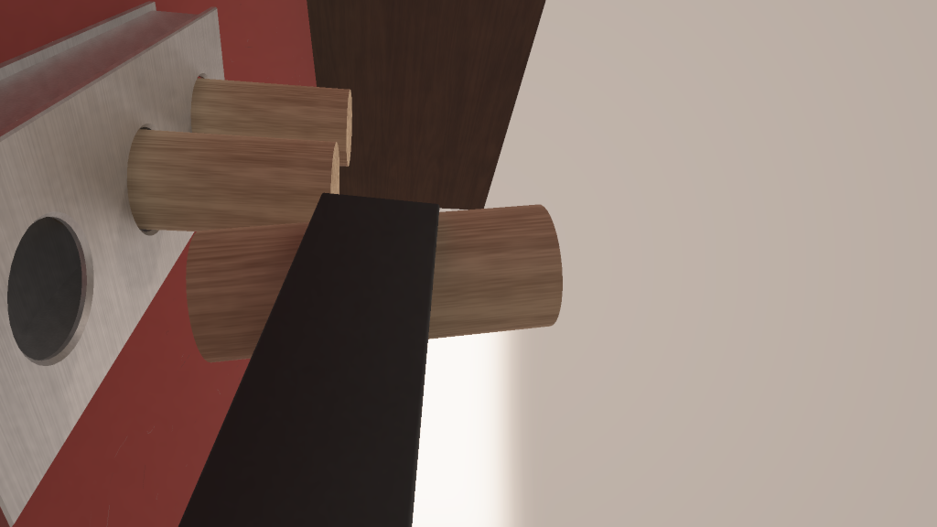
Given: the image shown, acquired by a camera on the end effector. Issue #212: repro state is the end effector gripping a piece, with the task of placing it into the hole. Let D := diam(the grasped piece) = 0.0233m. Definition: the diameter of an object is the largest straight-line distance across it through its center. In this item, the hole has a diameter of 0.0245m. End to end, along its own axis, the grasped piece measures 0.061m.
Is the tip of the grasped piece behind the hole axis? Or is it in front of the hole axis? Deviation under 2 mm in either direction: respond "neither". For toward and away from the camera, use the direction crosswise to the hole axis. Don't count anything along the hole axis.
neither
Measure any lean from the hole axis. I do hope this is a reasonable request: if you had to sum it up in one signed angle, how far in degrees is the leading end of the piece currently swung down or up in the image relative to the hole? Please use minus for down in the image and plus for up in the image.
-8°
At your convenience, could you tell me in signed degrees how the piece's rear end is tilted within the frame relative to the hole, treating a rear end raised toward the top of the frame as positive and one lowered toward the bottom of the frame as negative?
+8°
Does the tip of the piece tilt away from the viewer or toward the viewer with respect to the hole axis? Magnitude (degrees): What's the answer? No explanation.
Toward, 1 degree
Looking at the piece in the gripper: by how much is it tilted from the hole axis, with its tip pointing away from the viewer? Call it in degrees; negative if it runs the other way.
-1
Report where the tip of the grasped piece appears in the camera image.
(207, 296)
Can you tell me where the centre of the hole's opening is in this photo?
(56, 288)
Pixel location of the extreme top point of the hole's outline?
(61, 217)
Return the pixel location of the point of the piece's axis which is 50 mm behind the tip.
(484, 270)
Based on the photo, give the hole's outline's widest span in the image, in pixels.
143 px
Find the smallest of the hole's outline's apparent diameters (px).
79 px
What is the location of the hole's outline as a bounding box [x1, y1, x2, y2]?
[11, 217, 91, 360]
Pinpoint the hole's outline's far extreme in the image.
(91, 289)
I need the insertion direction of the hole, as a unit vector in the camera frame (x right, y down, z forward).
[-0.99, -0.04, -0.12]
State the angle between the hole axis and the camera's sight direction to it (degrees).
63 degrees
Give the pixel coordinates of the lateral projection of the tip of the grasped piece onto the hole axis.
(207, 293)
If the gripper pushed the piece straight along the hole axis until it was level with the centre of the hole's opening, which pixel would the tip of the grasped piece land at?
(56, 291)
